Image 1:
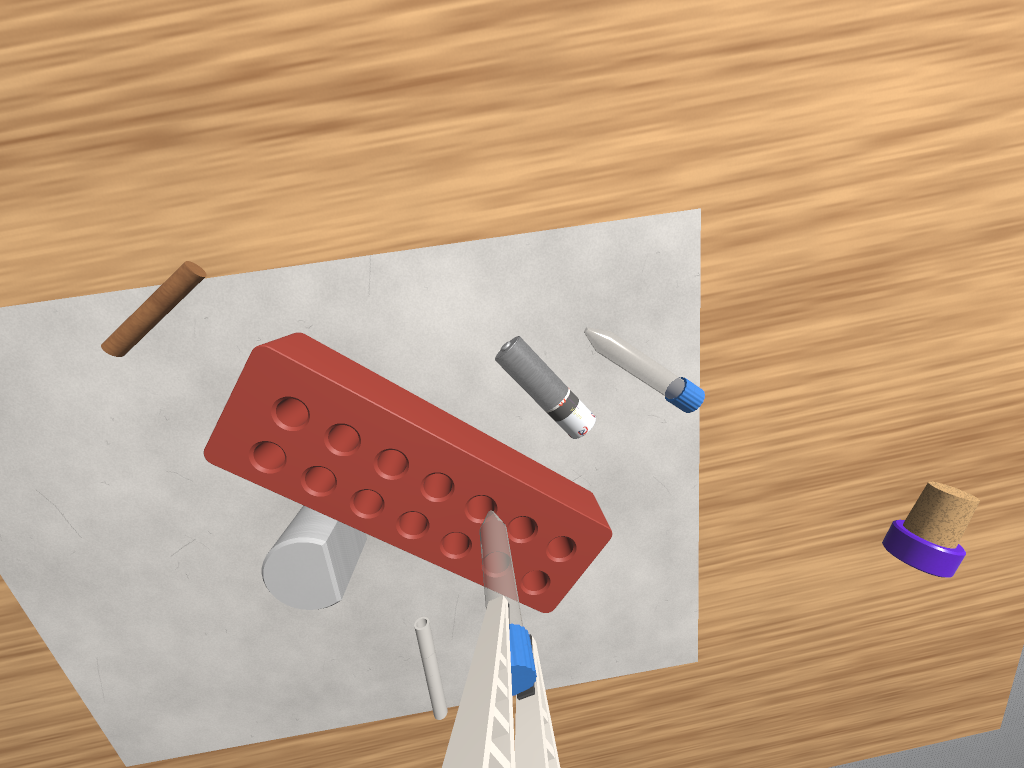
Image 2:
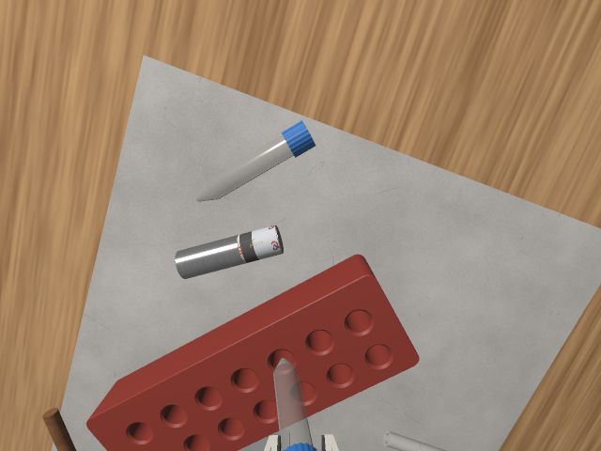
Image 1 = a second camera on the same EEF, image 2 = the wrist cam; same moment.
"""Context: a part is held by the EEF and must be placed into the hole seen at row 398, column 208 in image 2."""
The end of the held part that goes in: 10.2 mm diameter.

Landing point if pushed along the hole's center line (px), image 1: (490, 506)
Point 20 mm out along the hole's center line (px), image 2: (196, 433)
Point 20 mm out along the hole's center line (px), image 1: (378, 493)
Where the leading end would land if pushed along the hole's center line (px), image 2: (283, 354)
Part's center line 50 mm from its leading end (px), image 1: (506, 639)
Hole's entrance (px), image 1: (391, 464)
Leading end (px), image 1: (490, 513)
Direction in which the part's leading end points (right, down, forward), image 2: [-0.14, -0.25, 0.96]
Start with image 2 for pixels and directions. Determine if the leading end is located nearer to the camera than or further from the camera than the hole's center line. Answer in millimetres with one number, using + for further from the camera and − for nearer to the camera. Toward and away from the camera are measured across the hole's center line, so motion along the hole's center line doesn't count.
-31.0
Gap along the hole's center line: 4.4 mm
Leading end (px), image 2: (283, 360)
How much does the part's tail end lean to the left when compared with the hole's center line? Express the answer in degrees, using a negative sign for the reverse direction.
-8
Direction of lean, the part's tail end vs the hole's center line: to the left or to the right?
Right
